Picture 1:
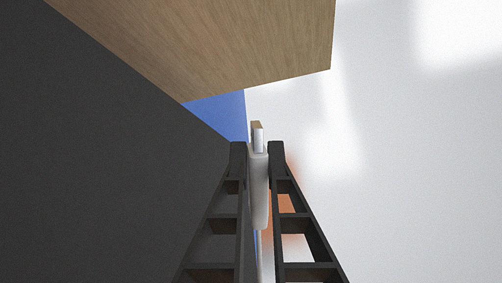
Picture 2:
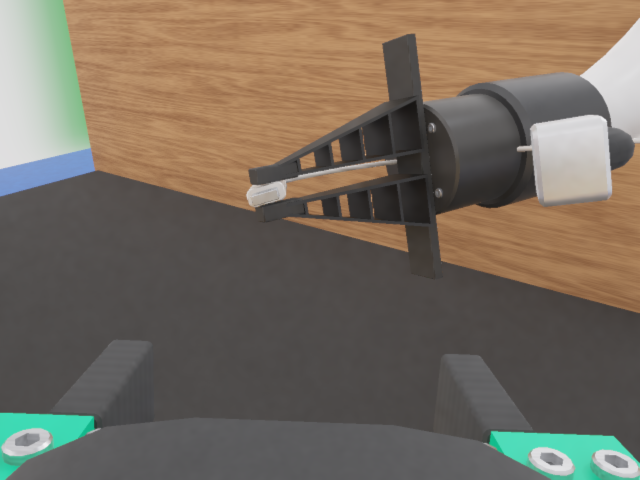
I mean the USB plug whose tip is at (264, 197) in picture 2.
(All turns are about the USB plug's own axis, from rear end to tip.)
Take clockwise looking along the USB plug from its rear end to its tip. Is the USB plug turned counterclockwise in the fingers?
No

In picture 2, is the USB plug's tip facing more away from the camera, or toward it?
Toward

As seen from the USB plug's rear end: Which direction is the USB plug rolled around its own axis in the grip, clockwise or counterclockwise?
Clockwise

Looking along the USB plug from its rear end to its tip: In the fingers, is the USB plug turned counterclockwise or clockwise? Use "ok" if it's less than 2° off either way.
Clockwise

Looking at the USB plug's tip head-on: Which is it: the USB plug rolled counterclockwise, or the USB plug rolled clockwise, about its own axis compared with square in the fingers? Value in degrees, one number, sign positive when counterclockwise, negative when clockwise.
7
